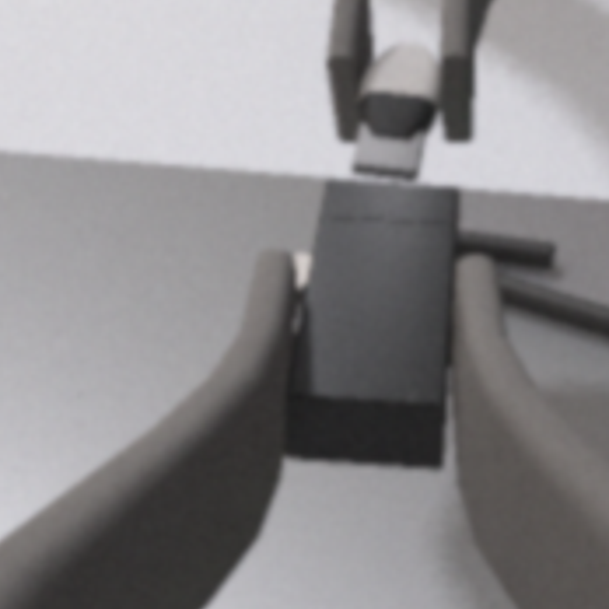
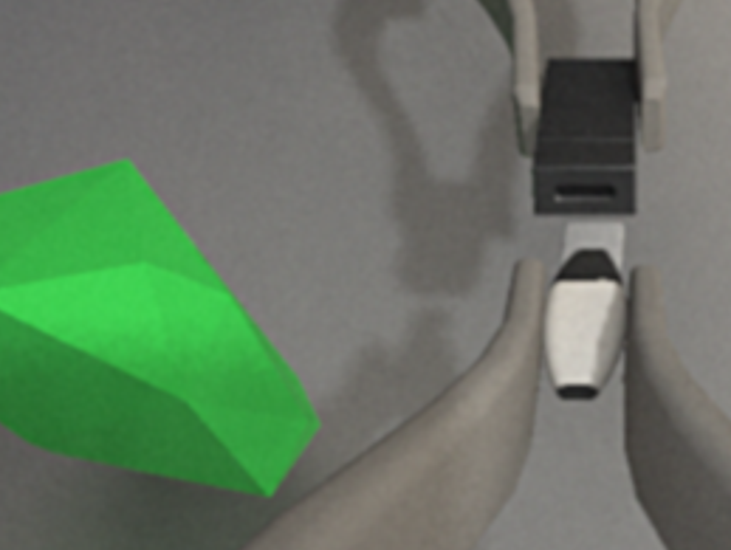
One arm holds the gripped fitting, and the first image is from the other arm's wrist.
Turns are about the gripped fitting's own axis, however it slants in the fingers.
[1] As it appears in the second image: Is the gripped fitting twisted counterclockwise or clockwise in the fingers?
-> counterclockwise

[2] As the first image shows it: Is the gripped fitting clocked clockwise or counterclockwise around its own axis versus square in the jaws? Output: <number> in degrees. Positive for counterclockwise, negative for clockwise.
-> -7

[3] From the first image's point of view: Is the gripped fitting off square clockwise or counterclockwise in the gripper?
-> clockwise
